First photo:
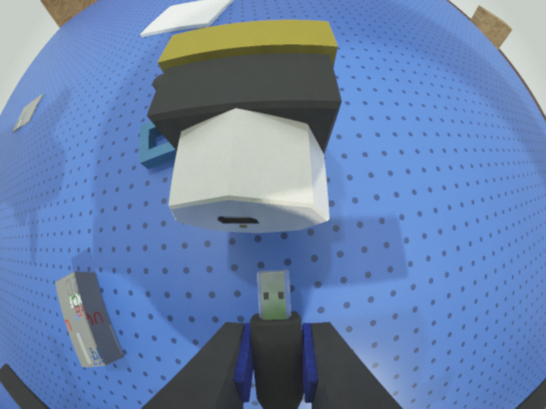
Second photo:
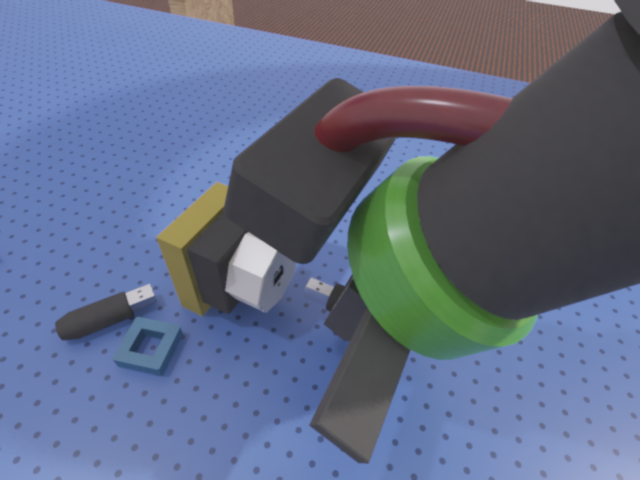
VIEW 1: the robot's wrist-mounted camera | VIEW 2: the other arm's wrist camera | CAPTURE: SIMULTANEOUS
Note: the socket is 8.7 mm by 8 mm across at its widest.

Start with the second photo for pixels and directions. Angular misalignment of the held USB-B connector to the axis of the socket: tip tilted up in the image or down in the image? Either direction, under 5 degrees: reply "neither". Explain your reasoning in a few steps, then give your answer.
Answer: Tip at [307, 286]
10 mm back along its center line: [327, 294]
If it were straight, that would be at [326, 294]
The difference has a component of 0.3 px up in the image
At about 2.18 px/mm, that's 0.3 / 2.18 = 0.1 mm
Its back end leans asin(0.1 / 10) = 1° that way, so its tip points down in the image
Final answer: neither
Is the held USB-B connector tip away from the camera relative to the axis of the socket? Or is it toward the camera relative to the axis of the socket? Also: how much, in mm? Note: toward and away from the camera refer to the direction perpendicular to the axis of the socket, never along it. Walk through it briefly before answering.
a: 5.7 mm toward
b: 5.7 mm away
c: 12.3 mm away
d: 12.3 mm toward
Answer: The second photo: tip at [307, 286], socket at [278, 274]
The first photo: tip at [273, 271], socket at [237, 220]
Let g be the gap along the axis, d the offset away from the second photo's camera, and s the offset downward in the second photo
s ≈ -0.5 mm
In the second photo it looks 14.7 mm out along the axis: 0.94 g + 0.33 d = 14.7
In the first photo it looks 9.1 mm across the axis (right is positive): 0.71 d - 0.7 s = 9.1
Solving: g = 11.3 mm, d = 12.3 mm
Final answer: c
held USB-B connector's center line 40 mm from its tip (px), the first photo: [280, 401]
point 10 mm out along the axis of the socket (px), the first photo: [236, 266]
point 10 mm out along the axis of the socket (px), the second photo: [298, 283]
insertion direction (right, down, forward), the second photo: [-0.90, -0.35, 0.27]
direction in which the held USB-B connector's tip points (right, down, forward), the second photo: [-0.91, -0.35, 0.22]
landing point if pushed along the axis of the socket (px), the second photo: [286, 277]
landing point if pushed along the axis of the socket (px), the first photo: [272, 227]
